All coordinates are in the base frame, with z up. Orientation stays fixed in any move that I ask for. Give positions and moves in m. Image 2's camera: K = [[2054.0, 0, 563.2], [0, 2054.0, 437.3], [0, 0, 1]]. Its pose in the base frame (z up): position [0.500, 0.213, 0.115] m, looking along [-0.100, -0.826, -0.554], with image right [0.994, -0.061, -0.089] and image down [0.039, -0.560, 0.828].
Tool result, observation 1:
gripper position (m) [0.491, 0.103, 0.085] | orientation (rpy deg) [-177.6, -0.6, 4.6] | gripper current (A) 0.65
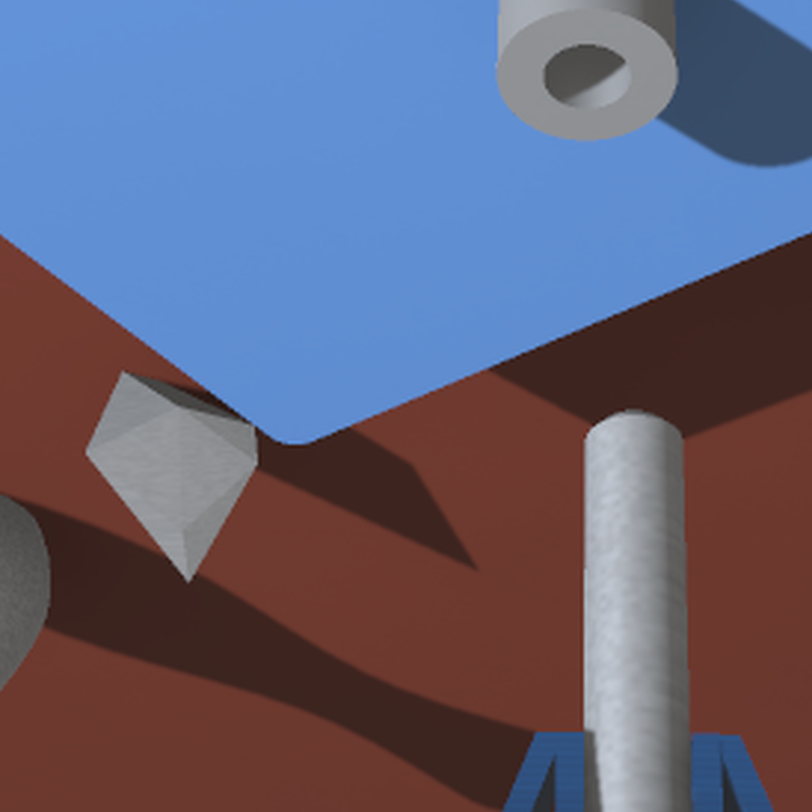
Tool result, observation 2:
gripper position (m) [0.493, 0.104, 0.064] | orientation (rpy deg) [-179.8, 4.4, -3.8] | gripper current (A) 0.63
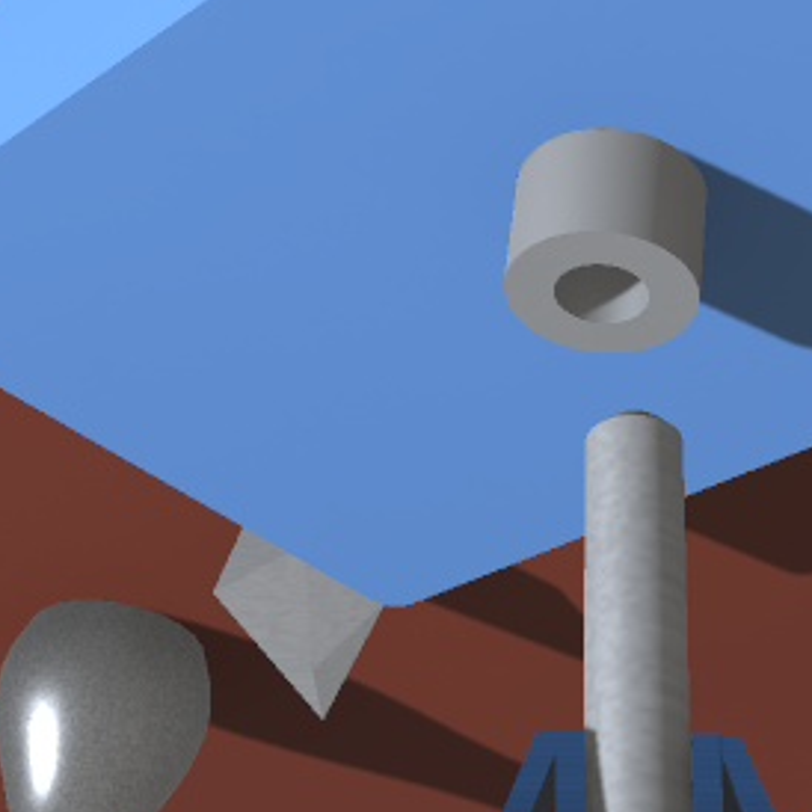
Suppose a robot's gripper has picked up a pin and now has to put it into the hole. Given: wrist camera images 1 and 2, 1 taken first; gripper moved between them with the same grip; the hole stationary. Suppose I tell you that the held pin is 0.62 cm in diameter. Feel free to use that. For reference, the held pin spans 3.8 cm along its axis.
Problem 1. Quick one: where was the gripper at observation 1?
[0.491, 0.103, 0.085]

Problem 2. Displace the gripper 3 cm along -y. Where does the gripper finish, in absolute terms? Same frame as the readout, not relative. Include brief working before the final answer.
Now at [0.493, 0.104, 0.064]
Move by [0.000, -0.030, 0.000]
x: 0.493 + 0.000 = 0.493
y: 0.104 - 0.030 = 0.074
z: 0.064 + 0.000 = 0.064
So: [0.493, 0.074, 0.064]

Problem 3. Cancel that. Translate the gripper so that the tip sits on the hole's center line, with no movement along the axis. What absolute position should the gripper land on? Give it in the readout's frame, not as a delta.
[0.490, 0.104, 0.064]
